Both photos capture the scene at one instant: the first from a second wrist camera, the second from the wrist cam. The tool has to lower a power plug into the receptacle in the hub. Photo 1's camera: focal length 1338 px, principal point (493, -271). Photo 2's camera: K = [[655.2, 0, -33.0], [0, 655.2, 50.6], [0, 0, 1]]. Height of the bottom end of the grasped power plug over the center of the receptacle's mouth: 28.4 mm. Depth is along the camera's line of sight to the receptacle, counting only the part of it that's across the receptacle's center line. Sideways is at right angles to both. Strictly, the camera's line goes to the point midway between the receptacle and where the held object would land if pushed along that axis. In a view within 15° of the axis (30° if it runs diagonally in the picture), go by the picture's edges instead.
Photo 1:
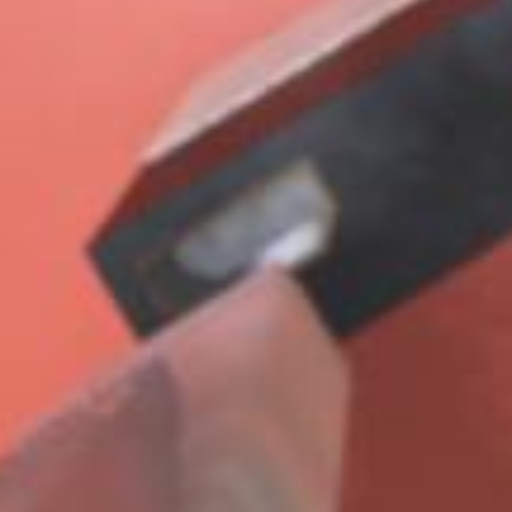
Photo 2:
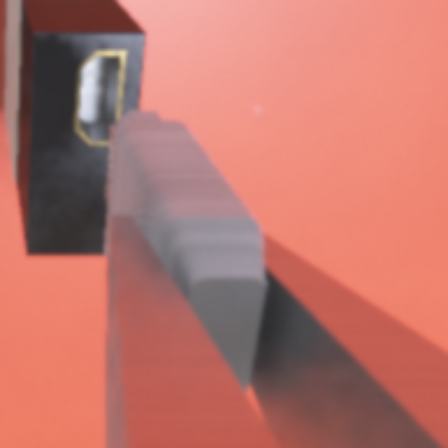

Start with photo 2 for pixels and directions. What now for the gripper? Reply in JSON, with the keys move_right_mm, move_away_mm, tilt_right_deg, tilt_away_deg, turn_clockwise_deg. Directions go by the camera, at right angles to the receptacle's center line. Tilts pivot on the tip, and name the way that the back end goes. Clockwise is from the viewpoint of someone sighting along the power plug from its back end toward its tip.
{"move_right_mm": 0.1, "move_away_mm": -0.1, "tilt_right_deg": 0, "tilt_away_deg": 0, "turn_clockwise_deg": 0}
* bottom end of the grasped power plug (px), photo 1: (204, 355)
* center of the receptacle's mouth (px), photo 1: (243, 248)
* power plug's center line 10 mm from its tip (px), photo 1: (186, 405)
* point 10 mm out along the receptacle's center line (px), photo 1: (230, 281)
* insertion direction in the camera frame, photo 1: [-0.06, 0.04, 1.00]
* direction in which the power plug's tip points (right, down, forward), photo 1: [-0.06, 0.04, 1.00]
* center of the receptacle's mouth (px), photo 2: (99, 99)
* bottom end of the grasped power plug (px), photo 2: (129, 160)
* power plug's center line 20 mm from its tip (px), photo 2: (159, 223)
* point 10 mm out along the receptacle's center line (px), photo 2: (108, 118)
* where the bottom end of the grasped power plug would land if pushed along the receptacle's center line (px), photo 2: (99, 100)
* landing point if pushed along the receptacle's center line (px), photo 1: (244, 247)
